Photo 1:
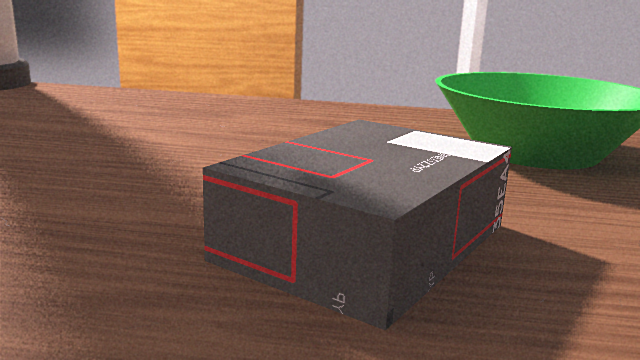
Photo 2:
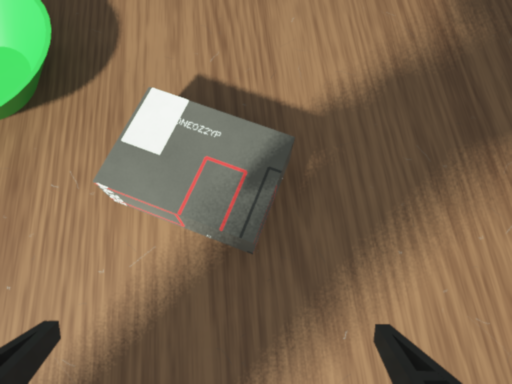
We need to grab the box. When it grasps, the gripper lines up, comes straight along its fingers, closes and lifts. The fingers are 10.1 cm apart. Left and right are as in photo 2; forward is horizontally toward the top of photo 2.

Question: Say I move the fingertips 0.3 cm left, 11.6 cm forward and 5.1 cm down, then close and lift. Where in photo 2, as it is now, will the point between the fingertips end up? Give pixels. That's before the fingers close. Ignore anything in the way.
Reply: (228, 112)

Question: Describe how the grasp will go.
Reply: The fingers miss it, and close on air.

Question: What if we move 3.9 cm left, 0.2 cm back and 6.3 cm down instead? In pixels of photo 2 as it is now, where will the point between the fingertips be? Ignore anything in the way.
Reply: (148, 332)

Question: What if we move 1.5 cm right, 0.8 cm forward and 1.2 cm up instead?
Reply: (264, 301)

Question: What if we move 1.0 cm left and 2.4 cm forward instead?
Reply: (192, 257)

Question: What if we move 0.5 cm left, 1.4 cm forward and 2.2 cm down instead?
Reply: (210, 291)
